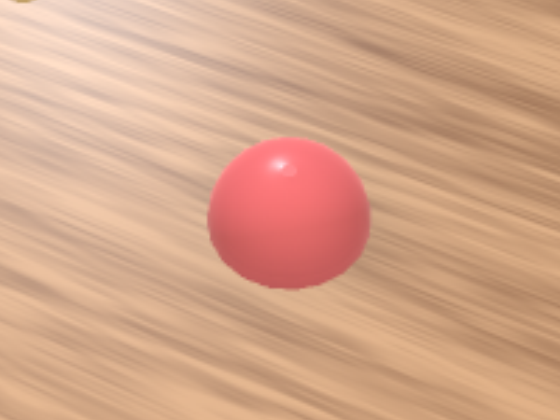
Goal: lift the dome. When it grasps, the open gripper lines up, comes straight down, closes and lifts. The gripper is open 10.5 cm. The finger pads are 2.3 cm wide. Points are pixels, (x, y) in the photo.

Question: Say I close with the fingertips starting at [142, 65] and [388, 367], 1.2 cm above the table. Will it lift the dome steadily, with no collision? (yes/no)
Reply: no
